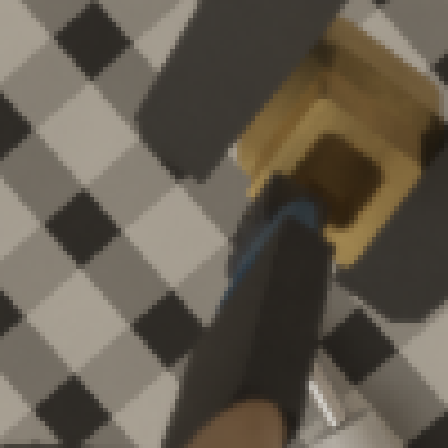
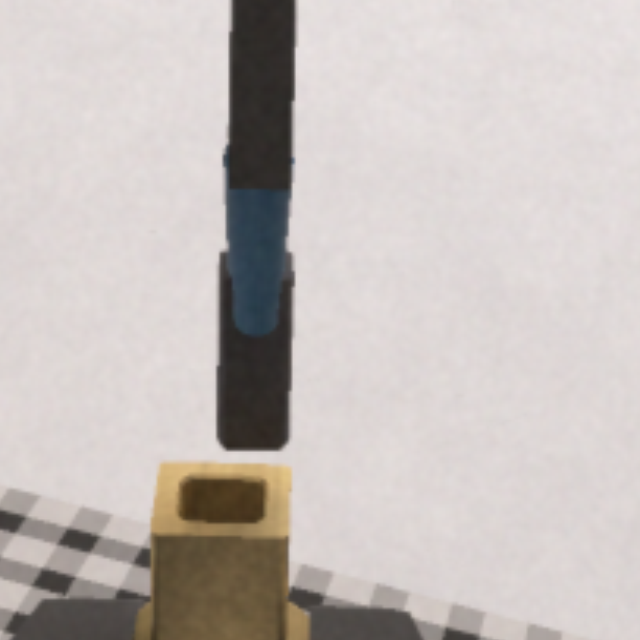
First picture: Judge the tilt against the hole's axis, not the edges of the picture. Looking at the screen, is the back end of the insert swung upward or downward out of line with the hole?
downward

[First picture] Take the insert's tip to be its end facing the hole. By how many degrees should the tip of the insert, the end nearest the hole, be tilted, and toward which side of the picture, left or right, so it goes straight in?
1.6° to the left

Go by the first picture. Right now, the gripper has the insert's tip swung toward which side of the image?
Right

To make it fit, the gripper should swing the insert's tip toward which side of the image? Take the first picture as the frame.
Left

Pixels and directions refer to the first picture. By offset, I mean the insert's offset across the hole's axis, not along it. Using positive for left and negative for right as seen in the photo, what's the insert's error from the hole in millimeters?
+3 mm

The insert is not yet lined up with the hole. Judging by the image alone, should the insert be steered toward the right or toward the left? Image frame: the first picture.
Toward the right

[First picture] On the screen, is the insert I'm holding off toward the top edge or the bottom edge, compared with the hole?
bottom
